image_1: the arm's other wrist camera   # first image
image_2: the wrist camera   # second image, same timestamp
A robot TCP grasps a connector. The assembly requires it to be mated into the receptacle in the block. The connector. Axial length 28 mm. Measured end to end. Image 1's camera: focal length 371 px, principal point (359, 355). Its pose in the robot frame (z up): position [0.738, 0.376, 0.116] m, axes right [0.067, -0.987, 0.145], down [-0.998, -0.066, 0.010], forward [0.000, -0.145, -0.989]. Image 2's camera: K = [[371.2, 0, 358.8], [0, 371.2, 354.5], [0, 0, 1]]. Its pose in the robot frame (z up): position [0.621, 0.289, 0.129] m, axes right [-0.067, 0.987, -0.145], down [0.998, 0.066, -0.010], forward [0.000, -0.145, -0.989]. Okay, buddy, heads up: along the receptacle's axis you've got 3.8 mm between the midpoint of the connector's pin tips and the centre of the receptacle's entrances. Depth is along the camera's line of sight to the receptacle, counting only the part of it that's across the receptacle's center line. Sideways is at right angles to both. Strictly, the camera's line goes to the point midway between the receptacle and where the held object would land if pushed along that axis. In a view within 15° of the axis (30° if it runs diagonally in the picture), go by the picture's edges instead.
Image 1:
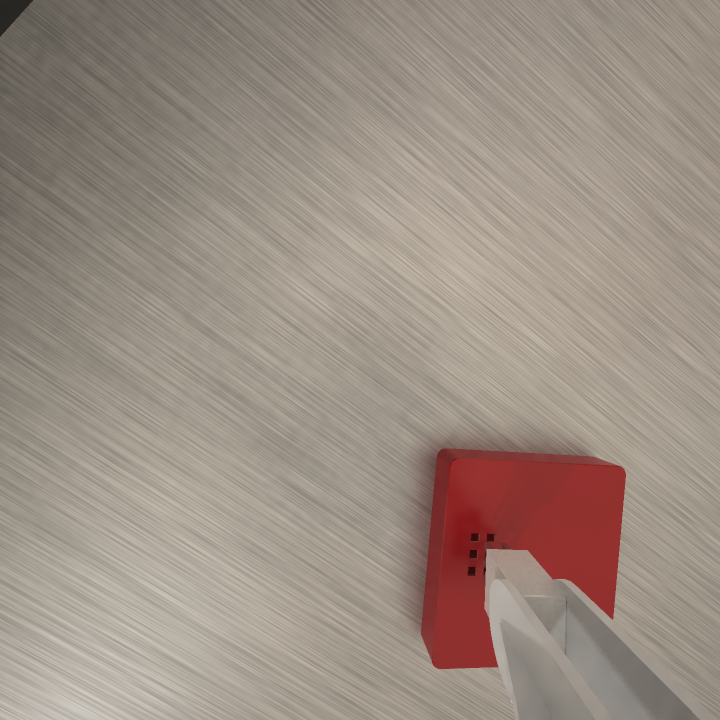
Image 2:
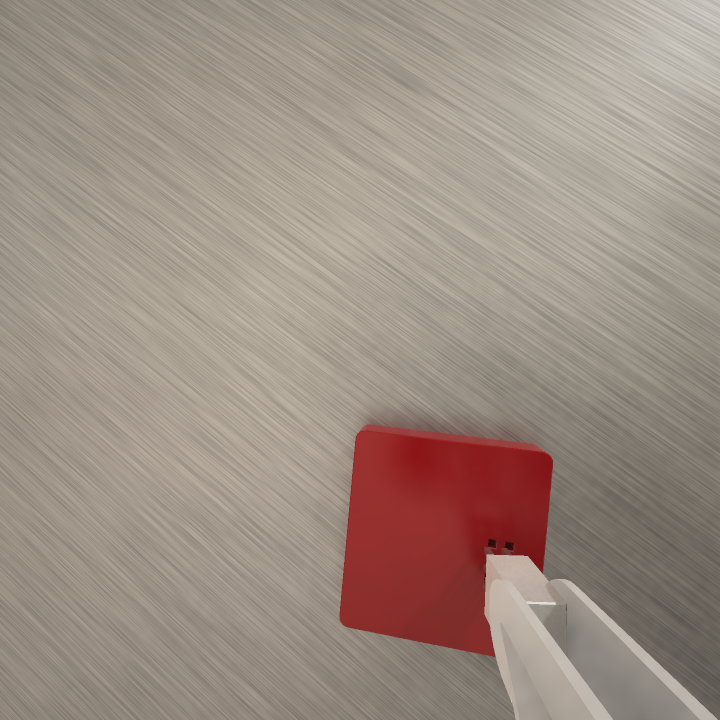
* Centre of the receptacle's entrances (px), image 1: (481, 554)
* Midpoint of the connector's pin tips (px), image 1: (494, 562)
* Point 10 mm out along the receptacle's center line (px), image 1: (498, 574)
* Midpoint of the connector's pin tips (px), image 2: (494, 567)
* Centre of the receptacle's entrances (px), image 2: (499, 562)
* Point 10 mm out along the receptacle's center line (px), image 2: (507, 581)
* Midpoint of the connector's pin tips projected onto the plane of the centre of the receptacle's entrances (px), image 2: (492, 560)
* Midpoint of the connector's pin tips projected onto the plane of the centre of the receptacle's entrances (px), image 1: (488, 555)
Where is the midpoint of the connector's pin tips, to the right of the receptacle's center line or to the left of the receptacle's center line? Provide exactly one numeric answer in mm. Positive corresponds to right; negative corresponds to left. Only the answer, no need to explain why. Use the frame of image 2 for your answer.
-2
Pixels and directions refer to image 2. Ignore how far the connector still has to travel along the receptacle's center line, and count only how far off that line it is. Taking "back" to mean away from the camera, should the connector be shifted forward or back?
back
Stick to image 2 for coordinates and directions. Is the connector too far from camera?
No
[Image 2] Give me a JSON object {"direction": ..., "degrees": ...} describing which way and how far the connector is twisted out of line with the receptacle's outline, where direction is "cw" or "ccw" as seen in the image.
{"direction": "ccw", "degrees": 3}
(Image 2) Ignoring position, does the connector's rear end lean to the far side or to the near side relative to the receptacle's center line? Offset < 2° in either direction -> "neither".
Far side
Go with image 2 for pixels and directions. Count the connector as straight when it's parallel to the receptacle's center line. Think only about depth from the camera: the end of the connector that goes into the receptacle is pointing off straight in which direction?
Toward the camera
